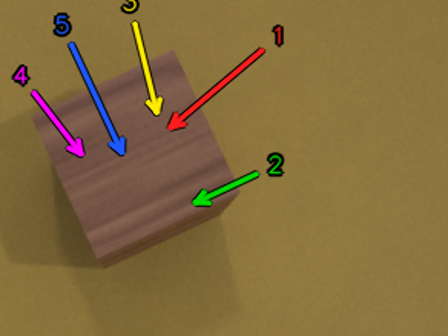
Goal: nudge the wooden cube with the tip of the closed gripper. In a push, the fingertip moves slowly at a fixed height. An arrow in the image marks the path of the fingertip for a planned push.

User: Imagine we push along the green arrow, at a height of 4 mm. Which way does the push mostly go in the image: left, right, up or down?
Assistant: left

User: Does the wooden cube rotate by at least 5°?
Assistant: Yes.
